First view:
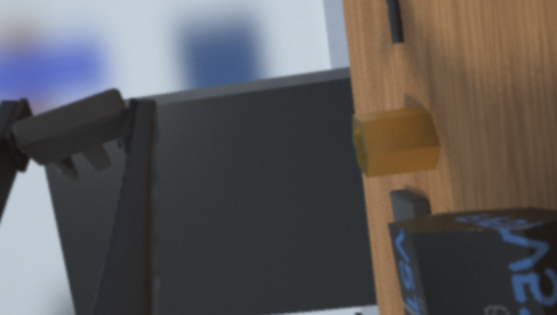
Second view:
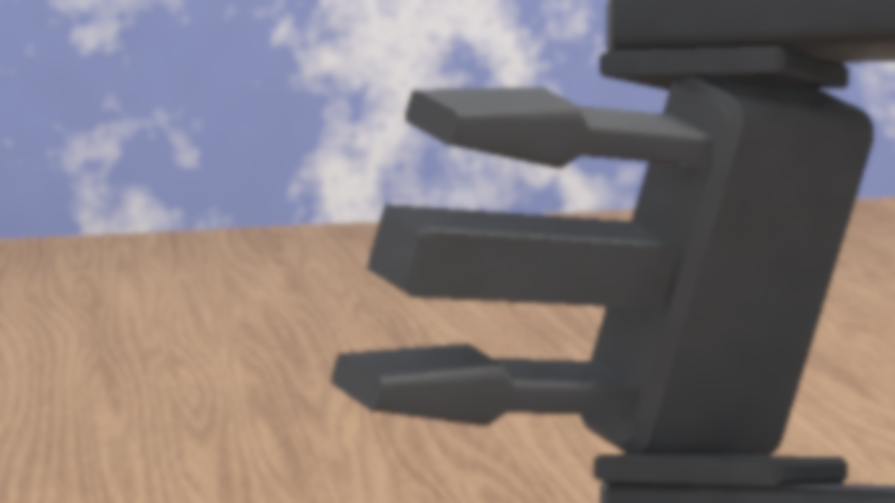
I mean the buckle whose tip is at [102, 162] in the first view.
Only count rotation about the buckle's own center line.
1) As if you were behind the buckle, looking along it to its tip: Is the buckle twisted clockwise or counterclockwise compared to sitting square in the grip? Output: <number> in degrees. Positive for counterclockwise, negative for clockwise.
22
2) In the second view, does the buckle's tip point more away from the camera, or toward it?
toward
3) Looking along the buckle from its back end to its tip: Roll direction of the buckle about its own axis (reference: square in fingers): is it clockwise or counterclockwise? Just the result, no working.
counterclockwise
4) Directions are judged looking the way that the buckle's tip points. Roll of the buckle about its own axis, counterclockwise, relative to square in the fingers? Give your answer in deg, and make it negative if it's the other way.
22
